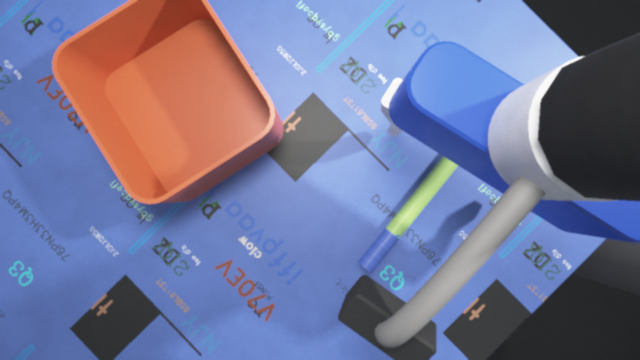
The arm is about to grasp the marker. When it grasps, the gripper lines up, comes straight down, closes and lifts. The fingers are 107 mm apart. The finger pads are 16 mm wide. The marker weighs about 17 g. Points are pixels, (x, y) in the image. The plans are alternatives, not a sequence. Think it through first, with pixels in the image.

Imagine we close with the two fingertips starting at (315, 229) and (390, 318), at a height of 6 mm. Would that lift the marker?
Way in: clear.
Between the pads: nothing. They close 3 mm to the side of it.
Answer: No.

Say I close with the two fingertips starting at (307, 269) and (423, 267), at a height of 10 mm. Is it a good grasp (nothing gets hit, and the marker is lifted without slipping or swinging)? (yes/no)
Way in: clear.
The fingers overlap it by 6 mm from their tips.
They only catch its edge, so the first finger pushes it aside.
Answer: no
